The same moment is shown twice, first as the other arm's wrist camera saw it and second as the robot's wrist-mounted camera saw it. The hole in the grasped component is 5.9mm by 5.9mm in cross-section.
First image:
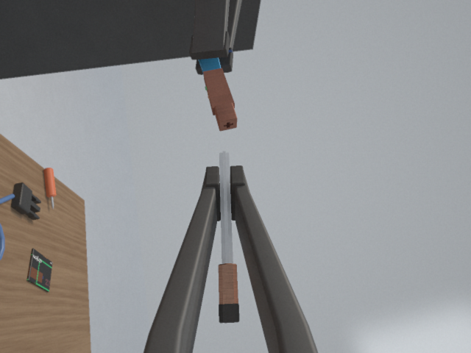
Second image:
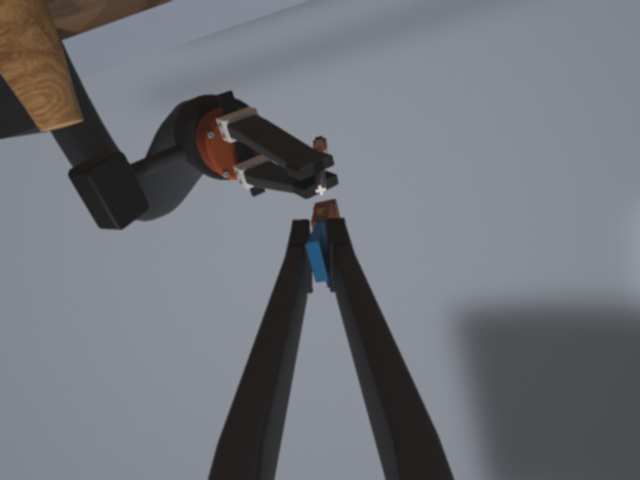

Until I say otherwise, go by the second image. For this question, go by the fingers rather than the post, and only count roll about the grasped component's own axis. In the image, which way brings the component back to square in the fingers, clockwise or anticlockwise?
clockwise
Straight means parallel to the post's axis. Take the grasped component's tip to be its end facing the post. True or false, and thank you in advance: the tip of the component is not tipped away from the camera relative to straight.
False
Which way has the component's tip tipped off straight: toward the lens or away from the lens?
Away from the lens, by 12°.
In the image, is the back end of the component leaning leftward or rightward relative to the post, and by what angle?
Leftward, 4°
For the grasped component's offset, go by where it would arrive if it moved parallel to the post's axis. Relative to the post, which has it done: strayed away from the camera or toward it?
away
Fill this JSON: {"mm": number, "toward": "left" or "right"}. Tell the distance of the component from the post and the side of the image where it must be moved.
{"mm": 3.3, "toward": "left"}
